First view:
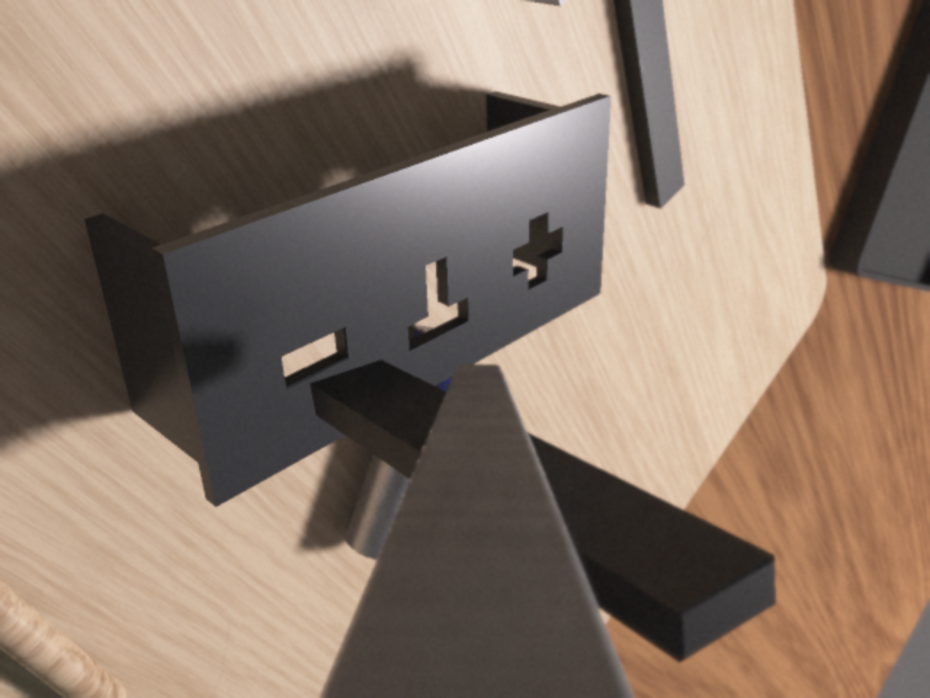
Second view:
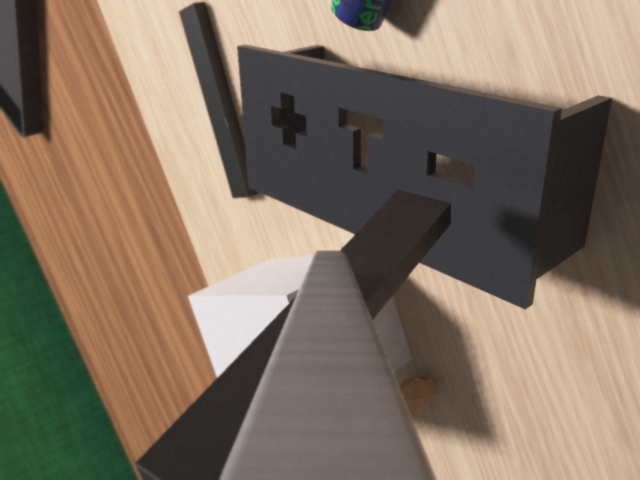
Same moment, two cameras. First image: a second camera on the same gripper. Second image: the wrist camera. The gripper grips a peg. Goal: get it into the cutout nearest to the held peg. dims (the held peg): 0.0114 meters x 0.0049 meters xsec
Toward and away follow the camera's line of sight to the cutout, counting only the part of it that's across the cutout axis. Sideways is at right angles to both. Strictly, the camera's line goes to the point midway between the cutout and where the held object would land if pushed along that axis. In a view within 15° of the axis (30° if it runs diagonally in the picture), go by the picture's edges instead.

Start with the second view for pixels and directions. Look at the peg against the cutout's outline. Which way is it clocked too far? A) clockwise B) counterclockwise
A
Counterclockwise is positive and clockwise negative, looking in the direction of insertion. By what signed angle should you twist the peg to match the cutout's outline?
+2°
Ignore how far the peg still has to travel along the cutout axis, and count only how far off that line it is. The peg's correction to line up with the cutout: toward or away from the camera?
Away
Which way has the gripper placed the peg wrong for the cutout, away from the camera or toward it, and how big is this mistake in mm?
Toward the camera, 2.0 mm.
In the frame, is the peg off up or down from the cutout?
down
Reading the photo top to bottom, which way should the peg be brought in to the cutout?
Toward the top
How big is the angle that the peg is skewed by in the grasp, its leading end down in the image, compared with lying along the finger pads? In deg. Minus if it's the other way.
-11
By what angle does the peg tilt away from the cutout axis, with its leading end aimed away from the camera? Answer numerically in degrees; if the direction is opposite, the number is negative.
2
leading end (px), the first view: (348, 386)
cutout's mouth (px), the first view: (316, 357)
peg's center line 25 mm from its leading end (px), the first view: (438, 439)
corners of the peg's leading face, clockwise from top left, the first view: (308, 382), (380, 358), (385, 390), (315, 414)
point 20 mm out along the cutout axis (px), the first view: (402, 406)
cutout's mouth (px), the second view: (450, 170)
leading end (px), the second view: (425, 205)
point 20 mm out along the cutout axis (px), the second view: (386, 198)
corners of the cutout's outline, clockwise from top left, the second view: (428, 152), (474, 165), (472, 190), (427, 175)
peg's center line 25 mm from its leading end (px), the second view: (357, 282)
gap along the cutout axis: 13.2 mm
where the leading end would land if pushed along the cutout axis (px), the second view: (465, 186)
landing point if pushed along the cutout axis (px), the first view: (292, 354)
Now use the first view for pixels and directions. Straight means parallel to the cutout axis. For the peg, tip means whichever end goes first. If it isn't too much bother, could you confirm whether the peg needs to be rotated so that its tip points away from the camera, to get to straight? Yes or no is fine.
No
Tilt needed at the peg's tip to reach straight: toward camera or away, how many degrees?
Toward, 16°
